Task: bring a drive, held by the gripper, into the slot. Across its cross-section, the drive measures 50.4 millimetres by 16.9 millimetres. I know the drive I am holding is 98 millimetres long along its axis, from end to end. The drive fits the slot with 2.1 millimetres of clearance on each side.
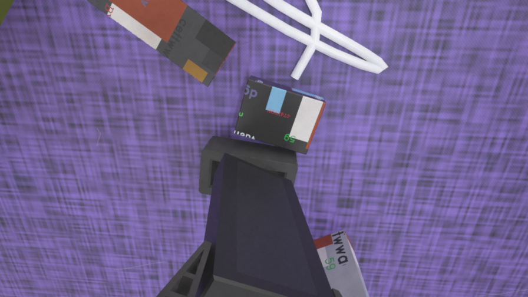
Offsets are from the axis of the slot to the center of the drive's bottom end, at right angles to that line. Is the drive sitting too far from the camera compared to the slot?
No
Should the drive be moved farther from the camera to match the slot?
Yes
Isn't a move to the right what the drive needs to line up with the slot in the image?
No
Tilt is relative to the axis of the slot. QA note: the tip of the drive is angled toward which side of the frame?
Left
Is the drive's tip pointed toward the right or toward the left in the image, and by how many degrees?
Toward the left, 9.0°
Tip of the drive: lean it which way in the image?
Right
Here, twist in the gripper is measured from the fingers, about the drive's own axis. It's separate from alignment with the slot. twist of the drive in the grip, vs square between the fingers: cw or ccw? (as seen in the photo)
cw
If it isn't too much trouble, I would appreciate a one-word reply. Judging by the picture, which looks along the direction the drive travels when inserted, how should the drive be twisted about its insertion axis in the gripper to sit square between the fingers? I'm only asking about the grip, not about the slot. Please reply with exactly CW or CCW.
CCW
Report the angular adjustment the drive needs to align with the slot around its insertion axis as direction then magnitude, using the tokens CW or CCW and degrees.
CCW 18.8
